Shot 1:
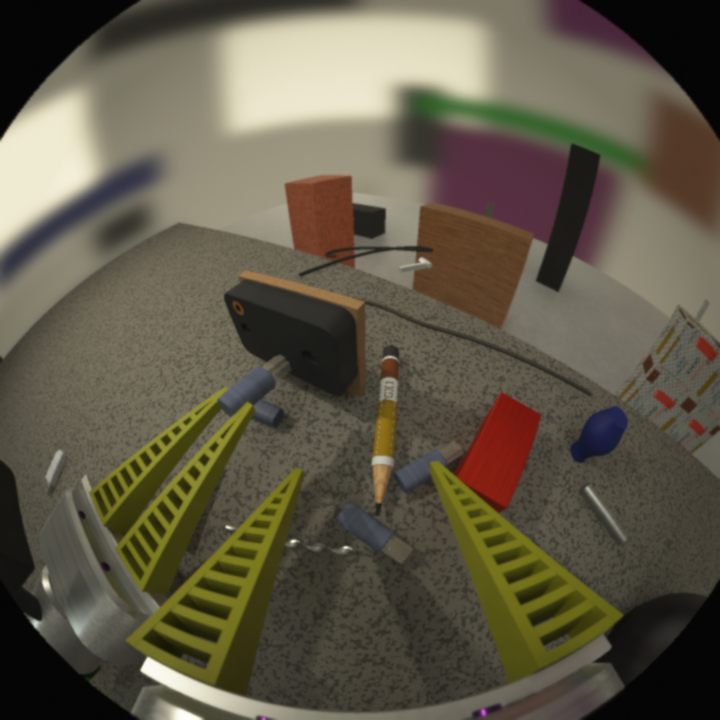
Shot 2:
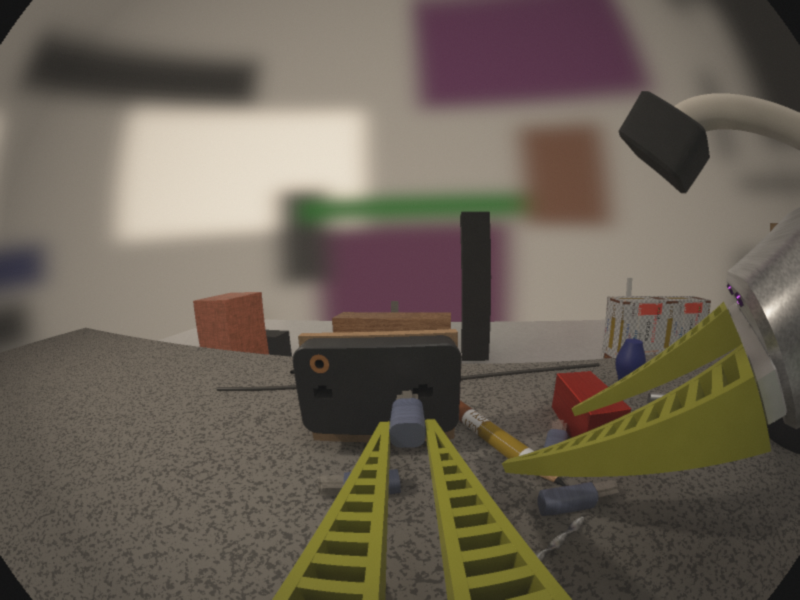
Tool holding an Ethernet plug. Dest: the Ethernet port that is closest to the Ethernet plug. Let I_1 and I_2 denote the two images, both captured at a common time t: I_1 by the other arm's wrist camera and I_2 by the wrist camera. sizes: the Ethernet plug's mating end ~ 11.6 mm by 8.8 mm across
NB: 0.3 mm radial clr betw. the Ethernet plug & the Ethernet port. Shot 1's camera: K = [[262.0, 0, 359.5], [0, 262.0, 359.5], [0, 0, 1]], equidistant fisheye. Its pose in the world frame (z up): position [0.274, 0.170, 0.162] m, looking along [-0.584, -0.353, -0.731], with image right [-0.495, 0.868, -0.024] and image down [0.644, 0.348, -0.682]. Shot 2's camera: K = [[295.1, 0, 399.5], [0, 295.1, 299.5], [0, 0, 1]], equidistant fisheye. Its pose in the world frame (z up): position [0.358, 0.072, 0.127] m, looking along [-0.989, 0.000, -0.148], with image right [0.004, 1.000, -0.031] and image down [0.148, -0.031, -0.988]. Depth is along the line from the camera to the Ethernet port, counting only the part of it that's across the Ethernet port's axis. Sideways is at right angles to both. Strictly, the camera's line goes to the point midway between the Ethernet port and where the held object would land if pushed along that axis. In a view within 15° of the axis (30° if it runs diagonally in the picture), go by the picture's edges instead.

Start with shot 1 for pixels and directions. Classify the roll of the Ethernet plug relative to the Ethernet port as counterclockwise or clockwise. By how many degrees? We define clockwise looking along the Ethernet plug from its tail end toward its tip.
1 degree counterclockwise
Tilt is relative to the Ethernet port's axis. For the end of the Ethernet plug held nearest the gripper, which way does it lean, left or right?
left
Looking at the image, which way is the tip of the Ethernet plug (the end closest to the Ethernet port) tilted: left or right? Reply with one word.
right
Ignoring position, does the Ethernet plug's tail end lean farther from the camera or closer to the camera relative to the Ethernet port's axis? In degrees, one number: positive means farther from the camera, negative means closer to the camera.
-6
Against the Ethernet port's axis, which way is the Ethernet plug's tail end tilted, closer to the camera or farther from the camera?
closer
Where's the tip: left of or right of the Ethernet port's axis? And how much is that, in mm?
9.2 mm left
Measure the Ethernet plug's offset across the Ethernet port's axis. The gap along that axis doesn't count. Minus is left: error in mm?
-9.2 mm
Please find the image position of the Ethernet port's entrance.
(309, 357)
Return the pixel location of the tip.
(283, 362)
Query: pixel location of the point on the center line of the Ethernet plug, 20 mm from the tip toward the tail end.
(260, 381)
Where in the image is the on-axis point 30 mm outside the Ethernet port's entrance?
(278, 390)
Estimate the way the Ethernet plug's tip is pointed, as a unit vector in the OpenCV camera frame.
[0.51, -0.52, 0.68]
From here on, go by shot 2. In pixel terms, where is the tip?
(407, 399)
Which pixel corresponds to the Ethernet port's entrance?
(423, 392)
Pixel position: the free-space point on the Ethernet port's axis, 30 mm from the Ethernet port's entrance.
(427, 417)
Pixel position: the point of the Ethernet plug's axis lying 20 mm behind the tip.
(407, 412)
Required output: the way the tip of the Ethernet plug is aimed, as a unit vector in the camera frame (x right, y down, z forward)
[0.03, 0.00, 1.00]
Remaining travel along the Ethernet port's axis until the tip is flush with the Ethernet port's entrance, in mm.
13.0 mm
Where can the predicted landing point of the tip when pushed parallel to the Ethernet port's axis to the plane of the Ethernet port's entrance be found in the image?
(407, 389)
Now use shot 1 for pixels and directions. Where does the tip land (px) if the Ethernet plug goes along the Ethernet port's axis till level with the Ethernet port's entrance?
(296, 349)
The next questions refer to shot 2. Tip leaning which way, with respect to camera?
Away from the camera.
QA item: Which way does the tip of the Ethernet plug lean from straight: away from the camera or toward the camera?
The tip leans 9° away from the camera.
